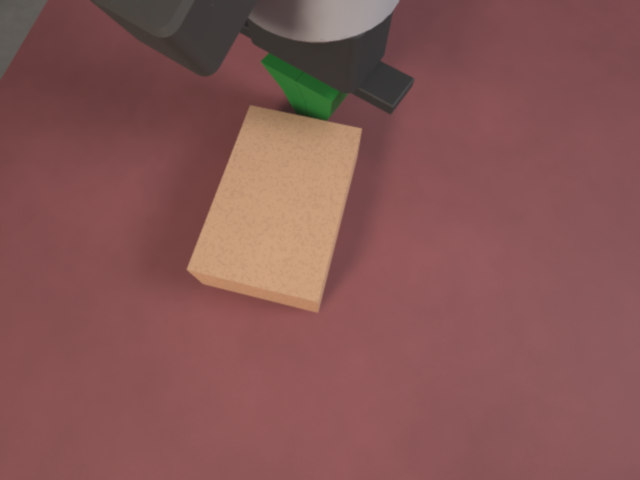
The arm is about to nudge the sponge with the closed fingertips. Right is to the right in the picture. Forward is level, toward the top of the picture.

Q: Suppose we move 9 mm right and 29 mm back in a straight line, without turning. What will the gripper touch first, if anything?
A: The sponge
